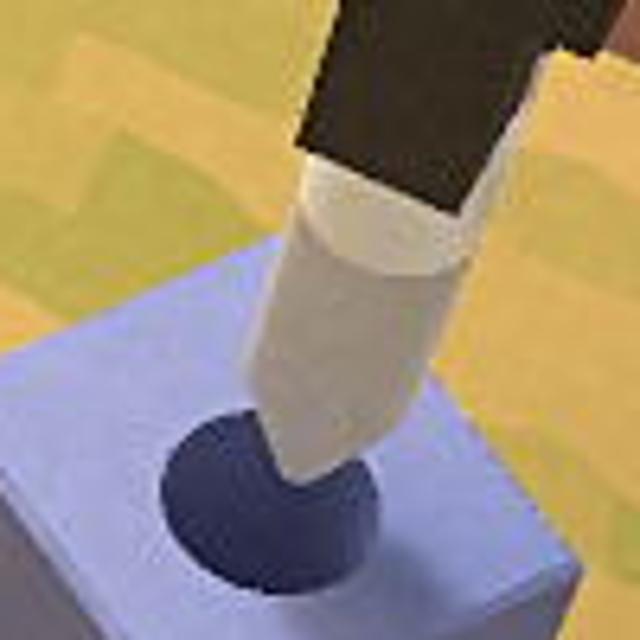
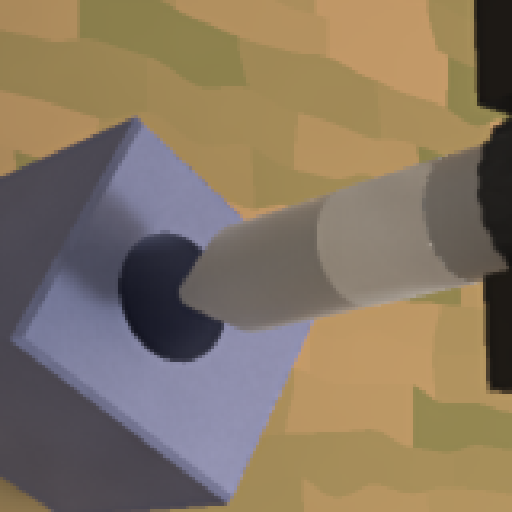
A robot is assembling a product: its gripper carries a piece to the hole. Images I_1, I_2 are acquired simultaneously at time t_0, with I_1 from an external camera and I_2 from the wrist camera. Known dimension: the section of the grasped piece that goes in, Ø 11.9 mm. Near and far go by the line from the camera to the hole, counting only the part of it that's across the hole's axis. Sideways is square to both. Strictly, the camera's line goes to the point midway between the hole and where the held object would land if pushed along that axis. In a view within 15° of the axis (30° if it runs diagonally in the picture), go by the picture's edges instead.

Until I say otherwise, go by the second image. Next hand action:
It's lined up and straight, so push it straight in.
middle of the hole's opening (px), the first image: (271, 501)
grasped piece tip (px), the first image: (299, 466)
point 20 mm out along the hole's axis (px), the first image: (332, 328)
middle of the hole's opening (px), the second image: (174, 297)
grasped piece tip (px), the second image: (190, 294)
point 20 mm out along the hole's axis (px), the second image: (281, 268)
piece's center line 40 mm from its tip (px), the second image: (436, 226)
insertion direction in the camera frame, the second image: [-0.72, 0.02, 0.70]
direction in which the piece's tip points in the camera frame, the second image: [-0.72, 0.02, 0.70]
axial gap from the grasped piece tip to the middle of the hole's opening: 5 mm
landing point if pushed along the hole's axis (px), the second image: (167, 300)
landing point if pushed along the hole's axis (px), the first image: (286, 503)
